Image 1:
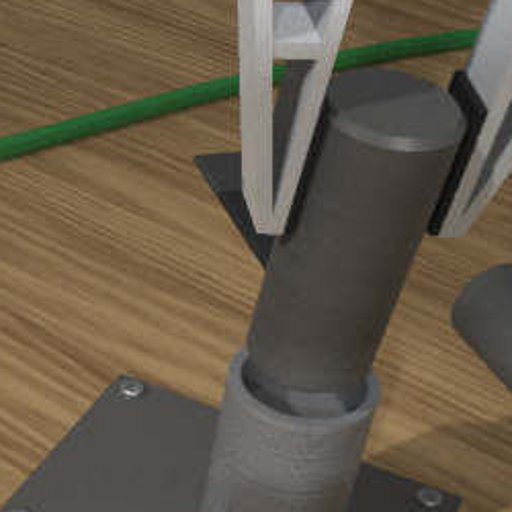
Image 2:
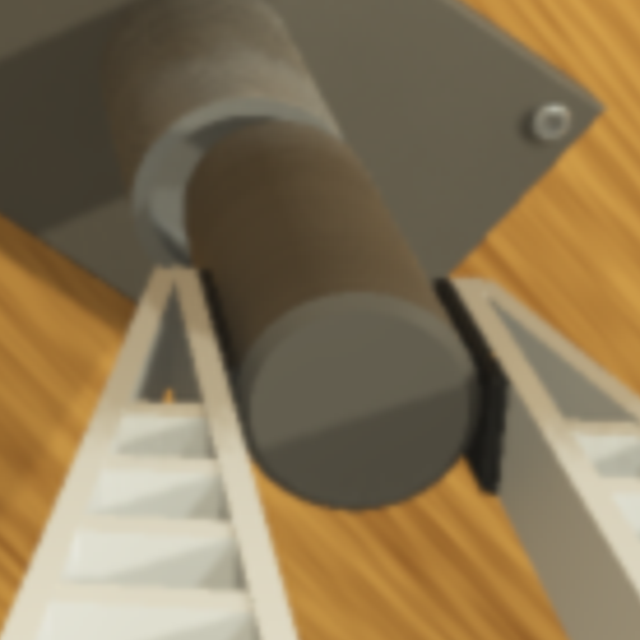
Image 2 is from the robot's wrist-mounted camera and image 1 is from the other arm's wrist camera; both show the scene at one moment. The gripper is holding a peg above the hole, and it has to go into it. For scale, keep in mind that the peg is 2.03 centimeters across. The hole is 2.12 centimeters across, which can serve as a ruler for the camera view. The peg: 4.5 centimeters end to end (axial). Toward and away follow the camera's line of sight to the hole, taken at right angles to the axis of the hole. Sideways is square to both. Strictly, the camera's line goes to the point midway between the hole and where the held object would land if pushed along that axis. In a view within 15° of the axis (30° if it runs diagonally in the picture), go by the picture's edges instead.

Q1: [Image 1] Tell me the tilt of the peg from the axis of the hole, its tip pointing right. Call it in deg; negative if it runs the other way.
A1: -4

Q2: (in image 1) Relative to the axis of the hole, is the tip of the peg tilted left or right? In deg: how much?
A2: Left, 4°

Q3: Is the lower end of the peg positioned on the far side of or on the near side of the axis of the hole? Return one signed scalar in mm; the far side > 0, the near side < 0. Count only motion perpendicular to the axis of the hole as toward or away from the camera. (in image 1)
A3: -3.6

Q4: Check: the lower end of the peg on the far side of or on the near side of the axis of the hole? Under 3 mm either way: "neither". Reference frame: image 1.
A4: Near side

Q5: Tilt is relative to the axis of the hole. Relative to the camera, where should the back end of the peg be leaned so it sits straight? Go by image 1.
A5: Away from the camera

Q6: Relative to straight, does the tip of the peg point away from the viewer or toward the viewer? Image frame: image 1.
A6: away
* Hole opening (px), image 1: (304, 379)
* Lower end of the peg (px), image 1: (306, 355)
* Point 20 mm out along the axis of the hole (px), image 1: (328, 277)
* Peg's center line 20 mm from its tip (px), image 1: (341, 254)
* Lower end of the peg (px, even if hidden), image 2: (276, 206)
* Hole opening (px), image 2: (245, 201)
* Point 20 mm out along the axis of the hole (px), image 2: (279, 292)
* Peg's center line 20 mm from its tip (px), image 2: (307, 283)
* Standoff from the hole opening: 7.2 mm
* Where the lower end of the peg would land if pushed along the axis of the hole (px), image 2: (264, 176)
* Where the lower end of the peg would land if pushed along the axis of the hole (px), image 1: (298, 391)

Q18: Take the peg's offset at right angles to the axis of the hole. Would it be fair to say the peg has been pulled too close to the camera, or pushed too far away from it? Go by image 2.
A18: pulled

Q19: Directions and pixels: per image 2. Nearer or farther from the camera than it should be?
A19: nearer

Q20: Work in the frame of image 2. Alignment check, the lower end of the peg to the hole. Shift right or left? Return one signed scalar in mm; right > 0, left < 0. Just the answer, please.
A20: -2.9
